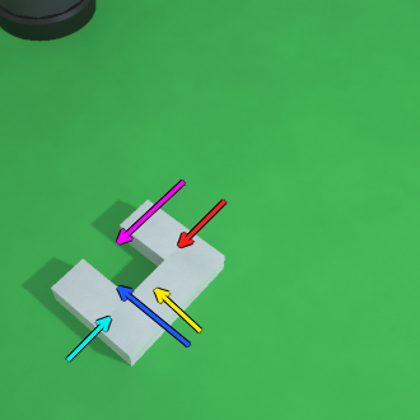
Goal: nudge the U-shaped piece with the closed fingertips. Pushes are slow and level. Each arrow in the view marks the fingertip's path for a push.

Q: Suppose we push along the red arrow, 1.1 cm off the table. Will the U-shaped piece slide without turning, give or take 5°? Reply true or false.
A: true
